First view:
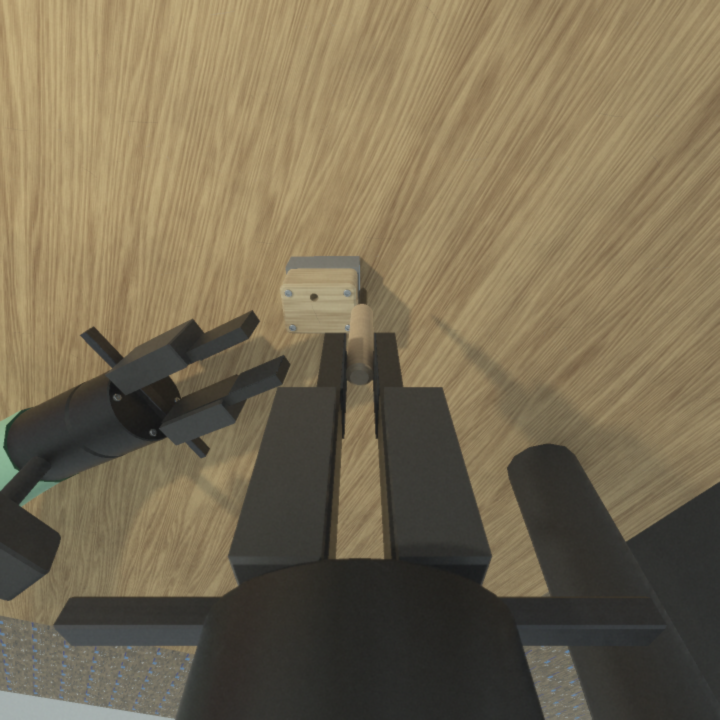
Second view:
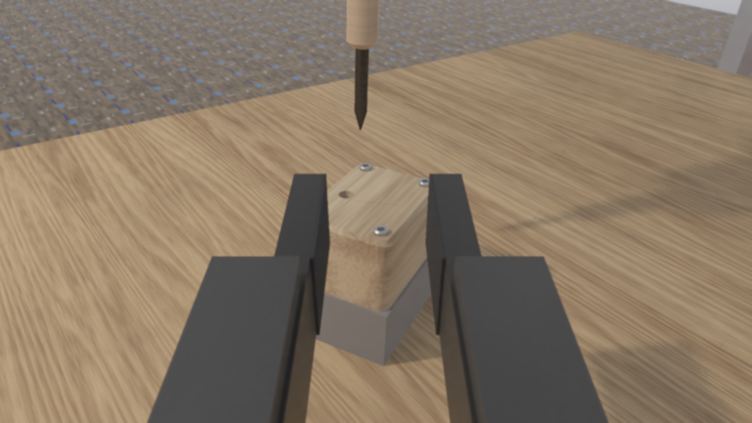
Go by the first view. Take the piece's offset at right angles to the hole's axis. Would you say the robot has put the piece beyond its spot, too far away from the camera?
No
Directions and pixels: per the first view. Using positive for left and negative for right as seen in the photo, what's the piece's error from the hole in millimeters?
-28.7 mm
